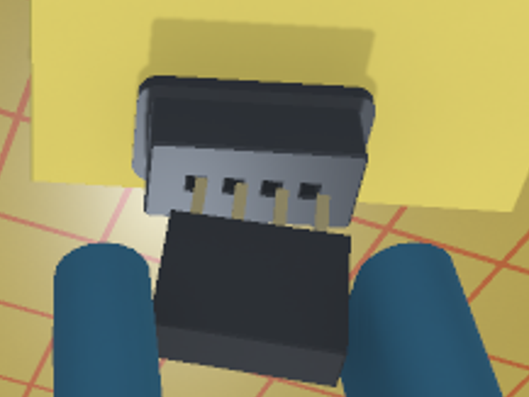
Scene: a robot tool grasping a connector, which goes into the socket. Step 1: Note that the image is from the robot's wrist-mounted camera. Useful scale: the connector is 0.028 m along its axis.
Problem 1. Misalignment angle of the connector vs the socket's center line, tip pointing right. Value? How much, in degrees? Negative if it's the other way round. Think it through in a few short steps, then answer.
Tip at (261, 190)
20 mm back along its center line: (248, 304)
If it were straight, that would be at (269, 306)
The difference has a component of 20.3 px left
At about 8.92 px/mm, that's 20.3 / 8.92 = 2.3 mm
Its tail end leans asin(2.3 / 20) = 7° that way, so its tip points right
Answer: 7
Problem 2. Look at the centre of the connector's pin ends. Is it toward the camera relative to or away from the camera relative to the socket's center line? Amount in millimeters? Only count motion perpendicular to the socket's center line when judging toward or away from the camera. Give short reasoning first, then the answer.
Tip at (261, 190), socket at (252, 187)
Gap along the axis ≈ 6.9 mm
Pushed straight in, it lands at (259, 155)
Its miss has a component of 31.3 px toward the camera
Scale that way ≈ 5.74 px/mm
Offset = 31.3 / 5.74 = 5.5 mm
Answer: Toward, 5.5 mm
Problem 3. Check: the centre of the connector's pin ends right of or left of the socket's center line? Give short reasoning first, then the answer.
Tip at (261, 190), socket at (252, 187)
Gap along the axis ≈ 6.9 mm
Pushed straight in, it lands at (259, 155)
Its miss has a component of 8.9 px right
Scale that way ≈ 7.67 px/mm
Offset = 8.9 / 7.67 = 1.2 mm
Answer: Right
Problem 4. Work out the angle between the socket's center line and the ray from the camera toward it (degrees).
41 degrees
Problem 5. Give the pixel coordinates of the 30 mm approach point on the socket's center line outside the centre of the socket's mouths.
(262, 358)
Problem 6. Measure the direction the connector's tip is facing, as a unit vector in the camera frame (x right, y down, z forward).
[0.21, -0.71, 0.68]
